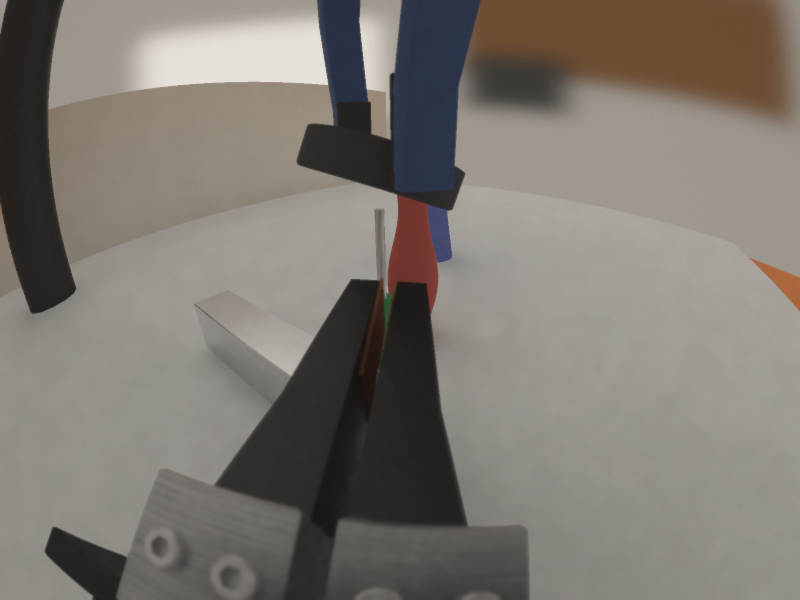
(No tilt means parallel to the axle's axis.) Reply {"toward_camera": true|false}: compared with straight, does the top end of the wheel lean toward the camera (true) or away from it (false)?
{"toward_camera": false}
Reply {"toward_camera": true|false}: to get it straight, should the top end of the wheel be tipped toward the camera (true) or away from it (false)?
{"toward_camera": true}
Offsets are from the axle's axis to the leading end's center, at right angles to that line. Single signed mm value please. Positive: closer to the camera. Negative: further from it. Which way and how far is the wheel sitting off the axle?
28.7
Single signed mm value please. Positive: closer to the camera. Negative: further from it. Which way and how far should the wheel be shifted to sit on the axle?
-28.7
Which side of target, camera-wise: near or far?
Near.
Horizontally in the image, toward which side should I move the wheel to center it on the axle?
The right.
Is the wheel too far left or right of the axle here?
left
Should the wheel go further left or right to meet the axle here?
right
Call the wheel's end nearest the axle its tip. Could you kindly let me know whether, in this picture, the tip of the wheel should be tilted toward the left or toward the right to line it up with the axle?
The tip should be tilted toward the right.
